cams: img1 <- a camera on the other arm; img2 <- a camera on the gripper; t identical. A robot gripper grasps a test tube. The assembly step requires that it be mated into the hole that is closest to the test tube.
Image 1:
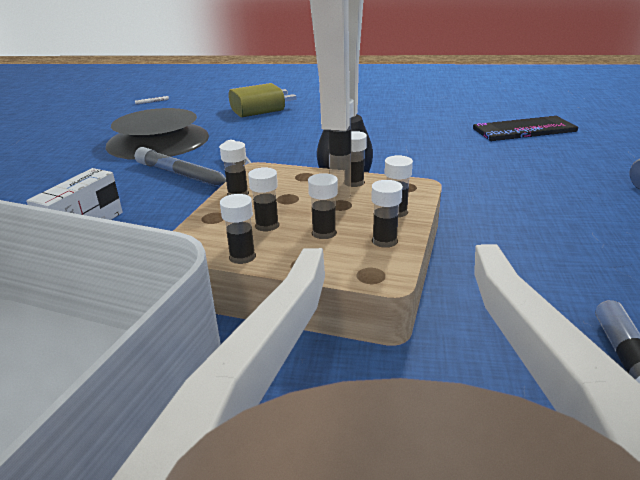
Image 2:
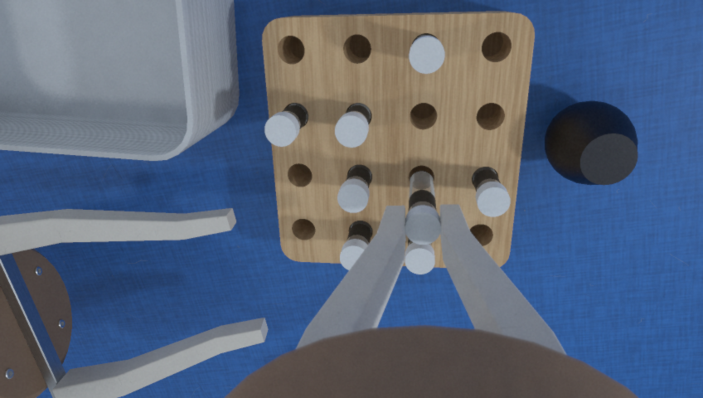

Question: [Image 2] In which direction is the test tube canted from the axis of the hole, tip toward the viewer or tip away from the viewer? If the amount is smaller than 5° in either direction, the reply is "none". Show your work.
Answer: Tip at [421, 181]
50 mm back along its center line: [422, 226]
If it were straight, that would be at [422, 226]
The difference has a component of 0.2 px toward the viewer
At about 2.31 px/mm, that's 0.2 / 2.31 = 0.1 mm
Its tail end leans asin(0.1 / 50) = 0° that way
Final answer: none
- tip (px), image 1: [340, 196]
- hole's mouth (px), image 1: [340, 205]
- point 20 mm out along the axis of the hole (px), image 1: [340, 171]
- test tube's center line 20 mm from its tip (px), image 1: [340, 161]
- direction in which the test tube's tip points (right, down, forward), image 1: [0.03, 0.86, 0.51]
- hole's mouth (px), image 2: [421, 177]
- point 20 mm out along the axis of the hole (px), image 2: [421, 192]
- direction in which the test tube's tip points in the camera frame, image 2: [0.12, -0.38, 0.92]
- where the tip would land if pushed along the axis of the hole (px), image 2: [421, 177]
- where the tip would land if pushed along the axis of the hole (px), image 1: [340, 205]
